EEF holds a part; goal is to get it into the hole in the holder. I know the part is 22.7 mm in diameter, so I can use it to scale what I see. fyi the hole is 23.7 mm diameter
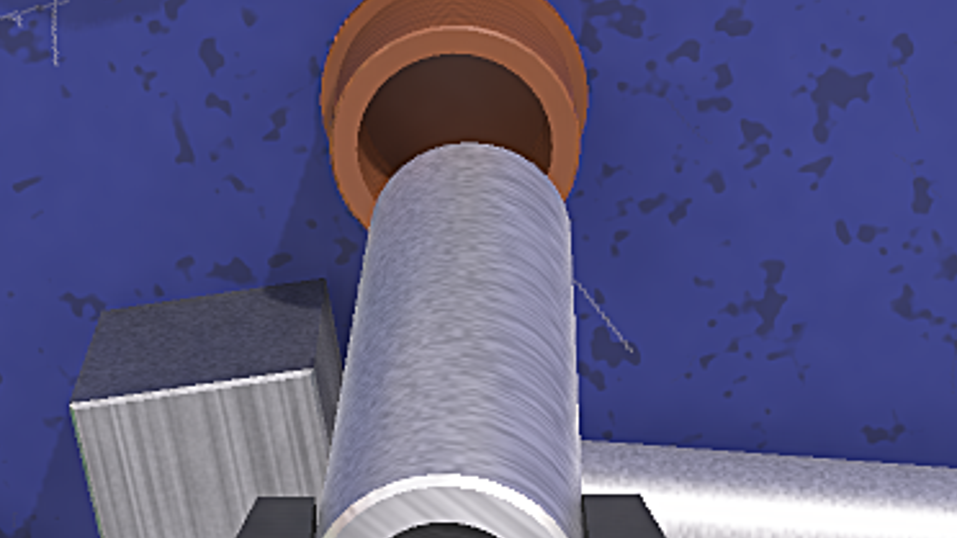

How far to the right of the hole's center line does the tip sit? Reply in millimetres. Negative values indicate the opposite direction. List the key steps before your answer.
Tip at (469, 238), hole at (454, 148)
Gap along the axis ≈ 22.4 mm
Pushed straight in, it lands at (468, 174)
Its miss has a component of 13.1 px to the right
Scale that way ≈ 8.26 px/mm
Offset = 13.1 / 8.26 = 1.6 mm
Answer: 1.6
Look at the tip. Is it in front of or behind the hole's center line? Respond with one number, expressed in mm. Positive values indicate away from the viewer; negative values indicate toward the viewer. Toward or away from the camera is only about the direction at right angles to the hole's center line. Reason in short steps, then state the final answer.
Tip at (469, 238), hole at (454, 148)
Gap along the axis ≈ 22.4 mm
Pushed straight in, it lands at (468, 174)
Its miss has a component of 26.5 px away from the viewer
Scale that way ≈ 7.84 px/mm
Offset = 26.5 / 7.84 = 3.4 mm
Answer: 3.4
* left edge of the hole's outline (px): (357, 150)
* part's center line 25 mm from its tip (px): (464, 325)
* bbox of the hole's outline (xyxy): [356, 53, 552, 239]
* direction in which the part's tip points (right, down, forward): [0.05, -0.38, 0.92]
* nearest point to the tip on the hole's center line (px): (455, 210)
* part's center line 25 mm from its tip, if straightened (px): (472, 323)
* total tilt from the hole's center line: 2°
